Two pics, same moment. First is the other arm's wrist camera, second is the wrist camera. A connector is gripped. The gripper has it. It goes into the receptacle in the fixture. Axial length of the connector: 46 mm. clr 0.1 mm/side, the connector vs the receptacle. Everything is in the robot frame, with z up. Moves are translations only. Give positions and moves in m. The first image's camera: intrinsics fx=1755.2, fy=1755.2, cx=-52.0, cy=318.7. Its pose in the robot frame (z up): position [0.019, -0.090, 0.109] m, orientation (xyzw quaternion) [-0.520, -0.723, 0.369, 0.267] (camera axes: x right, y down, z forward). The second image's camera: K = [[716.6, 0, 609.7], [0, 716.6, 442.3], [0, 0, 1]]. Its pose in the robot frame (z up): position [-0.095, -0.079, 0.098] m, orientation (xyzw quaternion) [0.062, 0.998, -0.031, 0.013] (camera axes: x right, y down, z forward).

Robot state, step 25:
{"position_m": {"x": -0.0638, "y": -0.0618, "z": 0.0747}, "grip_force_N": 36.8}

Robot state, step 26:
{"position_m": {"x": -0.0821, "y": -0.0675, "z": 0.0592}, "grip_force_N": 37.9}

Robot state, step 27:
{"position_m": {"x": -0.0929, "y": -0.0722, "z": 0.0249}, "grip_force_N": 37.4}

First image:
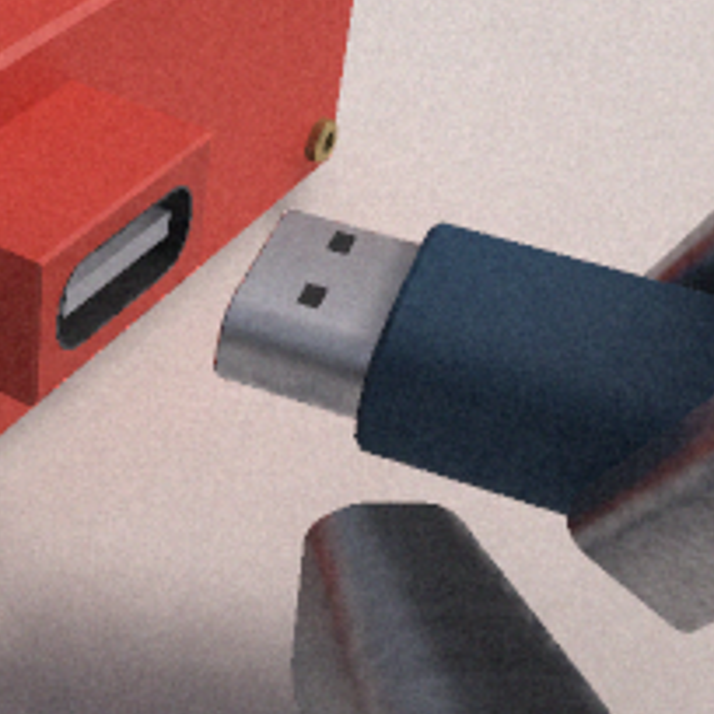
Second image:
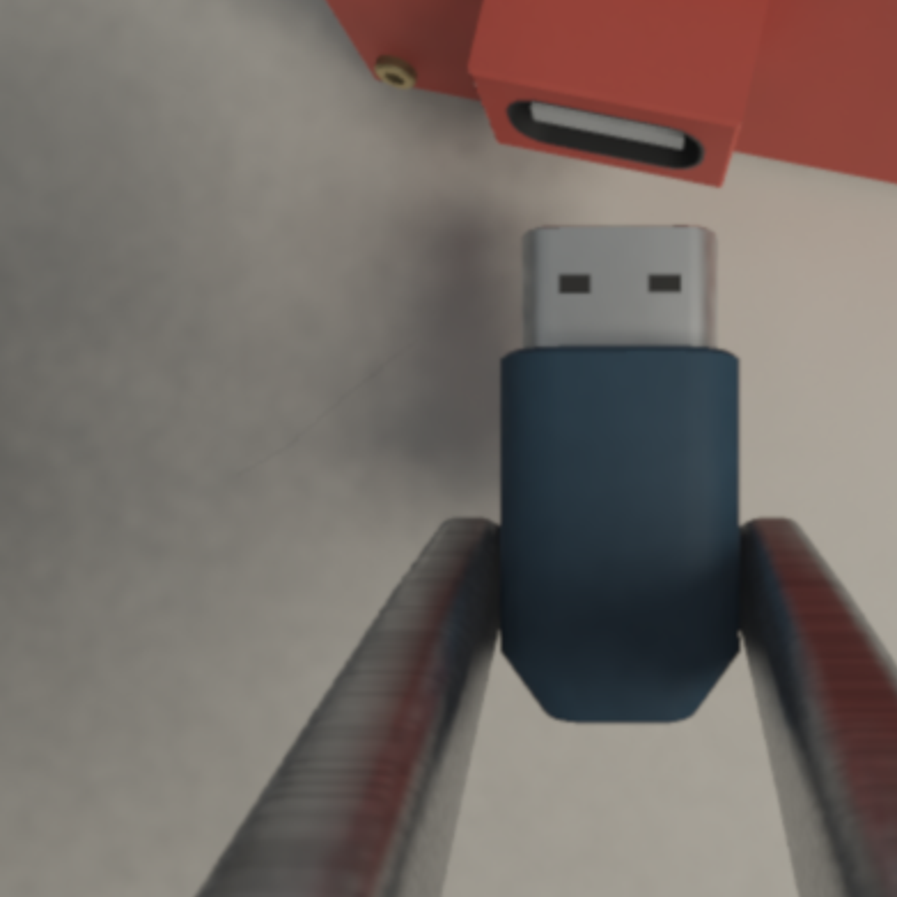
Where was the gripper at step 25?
{"x": -0.0638, "y": -0.0618, "z": 0.0747}
